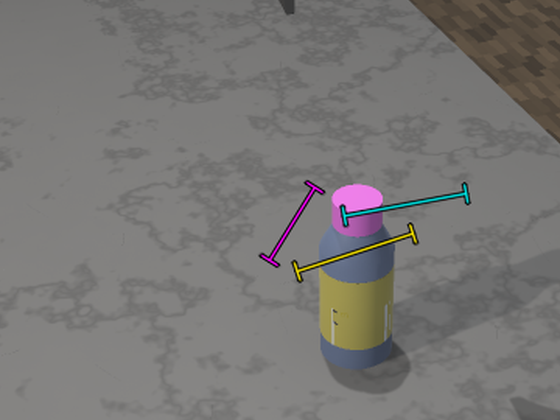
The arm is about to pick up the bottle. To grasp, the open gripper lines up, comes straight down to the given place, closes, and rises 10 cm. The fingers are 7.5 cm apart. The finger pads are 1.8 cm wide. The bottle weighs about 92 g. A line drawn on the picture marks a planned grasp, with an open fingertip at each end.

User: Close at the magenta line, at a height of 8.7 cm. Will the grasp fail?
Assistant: Yes.
